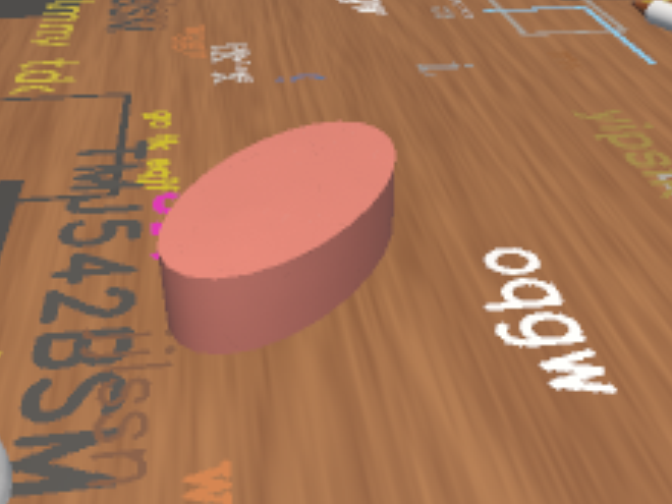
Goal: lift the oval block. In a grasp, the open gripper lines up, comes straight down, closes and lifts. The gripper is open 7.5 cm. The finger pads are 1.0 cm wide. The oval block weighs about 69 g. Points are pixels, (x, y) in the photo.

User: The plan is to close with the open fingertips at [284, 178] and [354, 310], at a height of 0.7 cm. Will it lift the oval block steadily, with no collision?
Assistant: No.
